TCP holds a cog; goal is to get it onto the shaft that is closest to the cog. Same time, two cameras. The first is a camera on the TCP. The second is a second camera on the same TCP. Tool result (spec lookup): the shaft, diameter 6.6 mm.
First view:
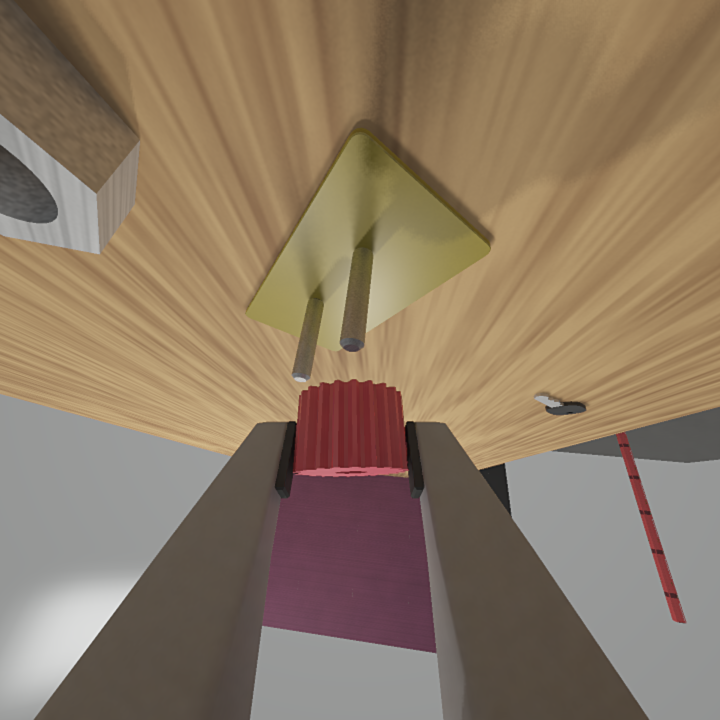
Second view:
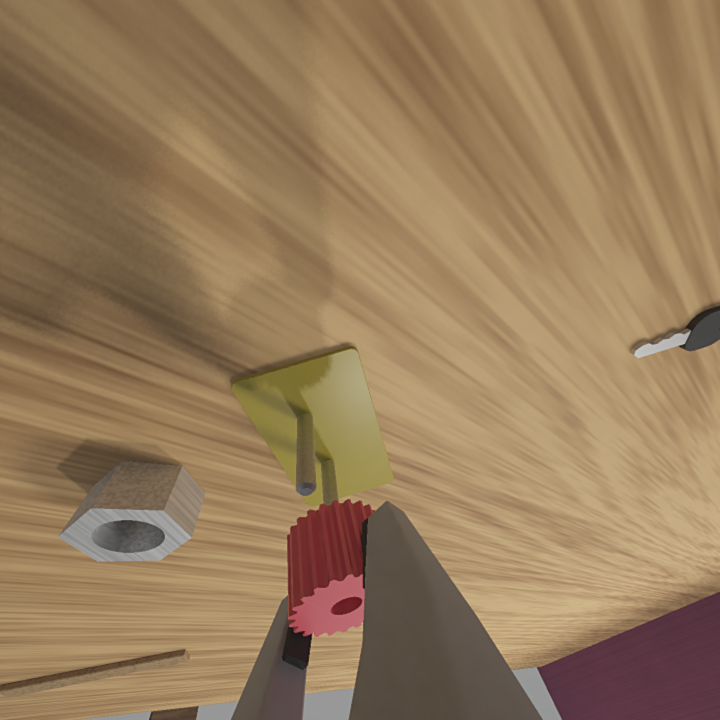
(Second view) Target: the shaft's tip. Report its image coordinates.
x=306, y=492
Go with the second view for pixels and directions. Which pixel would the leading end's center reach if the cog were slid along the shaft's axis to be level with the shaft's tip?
x=331, y=498
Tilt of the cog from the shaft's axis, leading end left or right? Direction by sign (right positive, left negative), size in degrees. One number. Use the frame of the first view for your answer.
-6.8
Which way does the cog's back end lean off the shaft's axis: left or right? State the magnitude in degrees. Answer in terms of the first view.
6.8° right
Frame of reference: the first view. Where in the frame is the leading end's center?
x=350, y=398
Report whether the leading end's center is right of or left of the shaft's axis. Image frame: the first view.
right
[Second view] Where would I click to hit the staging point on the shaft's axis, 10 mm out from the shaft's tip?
x=306, y=524
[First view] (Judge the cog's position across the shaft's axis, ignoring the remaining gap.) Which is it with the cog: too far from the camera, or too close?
Too far from the camera, 9.5 mm.
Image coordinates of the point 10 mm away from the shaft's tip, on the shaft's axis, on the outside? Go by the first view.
x=346, y=384
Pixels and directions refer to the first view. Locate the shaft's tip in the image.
x=351, y=348
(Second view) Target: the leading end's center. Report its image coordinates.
x=334, y=530
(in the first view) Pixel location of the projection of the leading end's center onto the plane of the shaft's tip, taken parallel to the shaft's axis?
x=354, y=364
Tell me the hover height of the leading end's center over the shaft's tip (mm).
10.3
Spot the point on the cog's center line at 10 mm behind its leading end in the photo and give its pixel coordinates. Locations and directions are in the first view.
x=351, y=435
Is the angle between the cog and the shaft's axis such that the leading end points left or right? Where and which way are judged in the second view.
left
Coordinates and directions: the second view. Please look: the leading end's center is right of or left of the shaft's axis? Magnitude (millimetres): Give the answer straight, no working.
7.9 mm right
